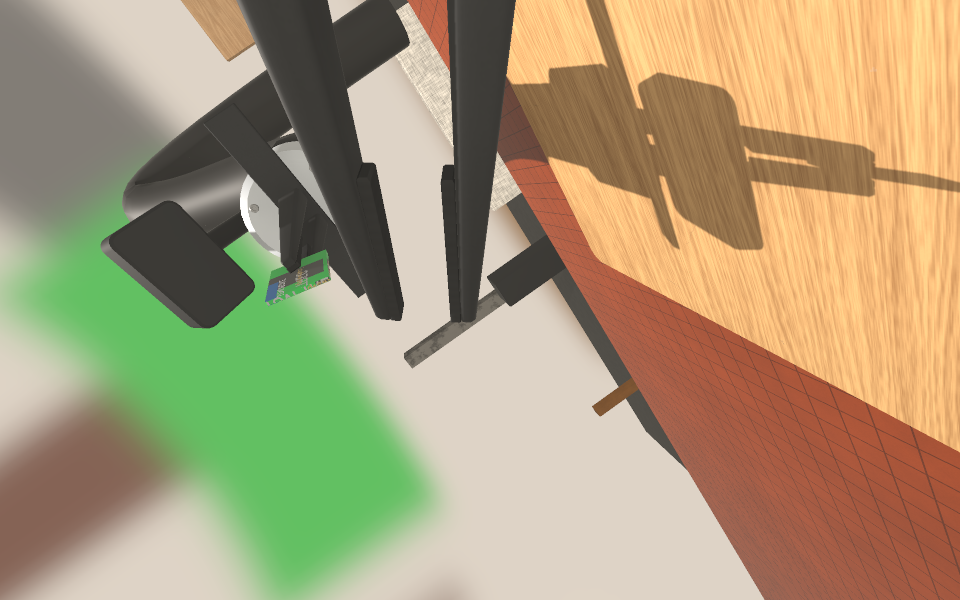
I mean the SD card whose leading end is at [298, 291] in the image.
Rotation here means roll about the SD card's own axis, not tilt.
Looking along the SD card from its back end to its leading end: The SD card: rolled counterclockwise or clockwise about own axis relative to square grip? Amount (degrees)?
counterclockwise, 14°
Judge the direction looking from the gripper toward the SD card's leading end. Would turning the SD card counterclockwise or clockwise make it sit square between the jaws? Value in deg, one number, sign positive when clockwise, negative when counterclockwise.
14
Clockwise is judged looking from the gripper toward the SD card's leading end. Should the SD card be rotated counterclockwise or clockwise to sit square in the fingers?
clockwise
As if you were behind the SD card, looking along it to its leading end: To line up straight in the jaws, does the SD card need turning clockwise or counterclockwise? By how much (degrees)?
clockwise, 14°
